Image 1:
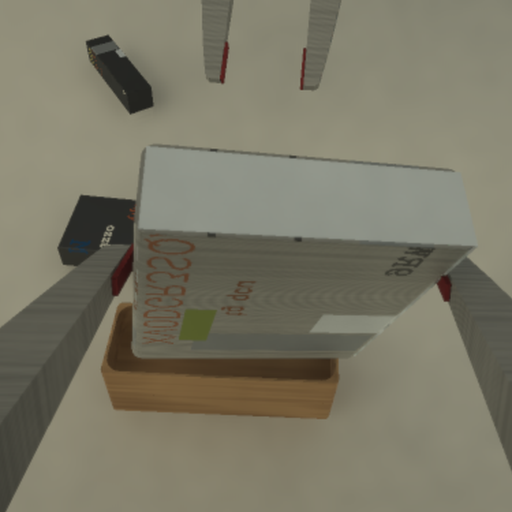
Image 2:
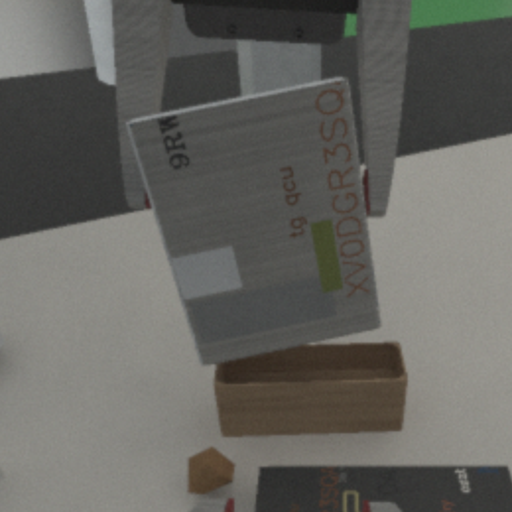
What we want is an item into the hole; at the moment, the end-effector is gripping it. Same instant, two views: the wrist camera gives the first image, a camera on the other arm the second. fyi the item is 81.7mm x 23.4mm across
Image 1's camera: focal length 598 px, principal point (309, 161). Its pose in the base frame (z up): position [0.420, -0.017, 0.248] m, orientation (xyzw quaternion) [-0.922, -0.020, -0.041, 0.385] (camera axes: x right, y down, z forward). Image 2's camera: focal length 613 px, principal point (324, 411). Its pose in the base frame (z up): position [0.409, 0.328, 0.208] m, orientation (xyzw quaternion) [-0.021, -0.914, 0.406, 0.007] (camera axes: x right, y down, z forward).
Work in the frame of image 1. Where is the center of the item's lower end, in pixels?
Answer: (248, 326)
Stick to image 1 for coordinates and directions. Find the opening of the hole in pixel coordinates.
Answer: (225, 341)
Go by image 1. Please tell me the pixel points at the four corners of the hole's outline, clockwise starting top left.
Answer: (120, 304), (334, 315), (336, 381), (103, 370)
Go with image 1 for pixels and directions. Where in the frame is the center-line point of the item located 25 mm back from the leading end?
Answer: (260, 303)
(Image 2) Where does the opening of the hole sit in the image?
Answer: (310, 362)
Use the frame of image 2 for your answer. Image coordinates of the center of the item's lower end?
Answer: (290, 337)
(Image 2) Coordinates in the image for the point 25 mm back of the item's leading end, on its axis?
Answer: (278, 284)
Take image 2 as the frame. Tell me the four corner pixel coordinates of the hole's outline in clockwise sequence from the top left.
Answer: (220, 347), (397, 342), (405, 378), (215, 384)
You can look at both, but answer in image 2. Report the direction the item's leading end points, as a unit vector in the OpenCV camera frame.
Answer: [0.17, 0.84, 0.51]
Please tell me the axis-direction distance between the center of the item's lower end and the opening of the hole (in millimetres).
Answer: 14
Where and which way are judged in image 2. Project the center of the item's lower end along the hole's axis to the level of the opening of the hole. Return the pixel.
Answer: (291, 362)
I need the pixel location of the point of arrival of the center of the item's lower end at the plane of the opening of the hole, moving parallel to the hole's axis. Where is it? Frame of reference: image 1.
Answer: (247, 345)
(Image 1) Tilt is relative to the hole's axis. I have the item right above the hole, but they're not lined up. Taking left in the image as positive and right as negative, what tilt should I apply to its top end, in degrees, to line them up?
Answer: 8°
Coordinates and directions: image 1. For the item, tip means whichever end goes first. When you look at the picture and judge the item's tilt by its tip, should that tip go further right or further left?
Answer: The tip should go further right.
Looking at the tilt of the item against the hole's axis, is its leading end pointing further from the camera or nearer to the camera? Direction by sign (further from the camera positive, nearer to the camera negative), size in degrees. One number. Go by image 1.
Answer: 12
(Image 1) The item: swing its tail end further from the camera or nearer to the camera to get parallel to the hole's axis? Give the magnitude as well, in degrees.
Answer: 12° further
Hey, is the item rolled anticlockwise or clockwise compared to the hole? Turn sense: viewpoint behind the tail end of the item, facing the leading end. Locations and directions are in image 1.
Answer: Anticlockwise
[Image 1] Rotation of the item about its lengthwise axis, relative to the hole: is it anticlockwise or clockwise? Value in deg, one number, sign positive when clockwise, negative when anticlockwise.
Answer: -6
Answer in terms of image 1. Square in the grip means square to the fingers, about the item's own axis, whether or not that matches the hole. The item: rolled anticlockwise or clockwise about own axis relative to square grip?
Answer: Anticlockwise
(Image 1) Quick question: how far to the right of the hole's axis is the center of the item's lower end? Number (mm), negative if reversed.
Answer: 9
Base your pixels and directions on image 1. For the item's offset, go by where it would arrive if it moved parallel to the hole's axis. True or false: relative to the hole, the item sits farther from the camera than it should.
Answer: False
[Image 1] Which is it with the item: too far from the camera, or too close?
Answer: Too close to the camera, 2 mm.
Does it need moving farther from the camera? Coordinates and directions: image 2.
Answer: No.
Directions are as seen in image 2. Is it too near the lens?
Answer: No
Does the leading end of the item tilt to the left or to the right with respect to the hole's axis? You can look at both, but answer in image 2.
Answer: Right
